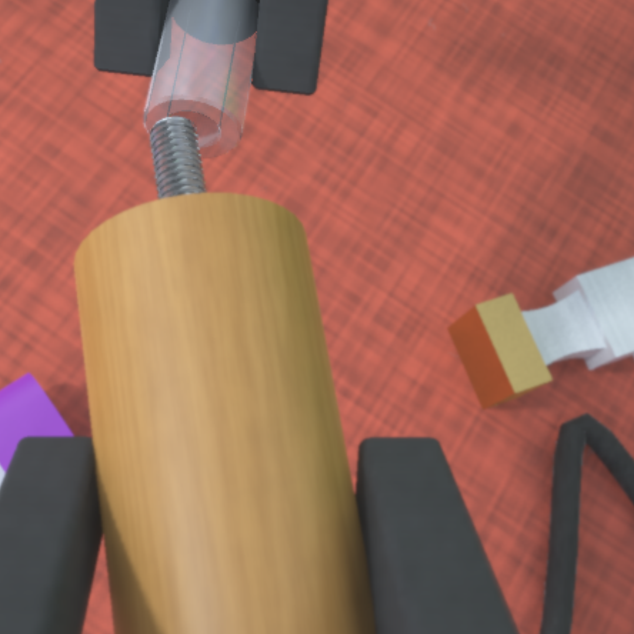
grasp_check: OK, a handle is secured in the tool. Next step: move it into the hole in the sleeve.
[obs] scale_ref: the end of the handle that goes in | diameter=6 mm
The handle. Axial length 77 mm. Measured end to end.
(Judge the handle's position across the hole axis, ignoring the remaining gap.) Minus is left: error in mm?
-2.3 mm
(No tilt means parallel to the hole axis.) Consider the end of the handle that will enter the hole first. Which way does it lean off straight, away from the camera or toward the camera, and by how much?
Away from the camera, 3°
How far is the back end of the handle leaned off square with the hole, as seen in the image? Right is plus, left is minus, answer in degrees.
16°
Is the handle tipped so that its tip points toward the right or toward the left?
Its tip points toward the left.
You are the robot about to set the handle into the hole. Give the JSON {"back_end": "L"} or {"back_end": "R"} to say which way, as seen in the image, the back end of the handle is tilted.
{"back_end": "R"}
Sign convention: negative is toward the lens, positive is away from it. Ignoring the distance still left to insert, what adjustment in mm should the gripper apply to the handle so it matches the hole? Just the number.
0.7
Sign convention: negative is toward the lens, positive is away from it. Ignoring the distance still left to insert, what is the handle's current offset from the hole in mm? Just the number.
-0.7
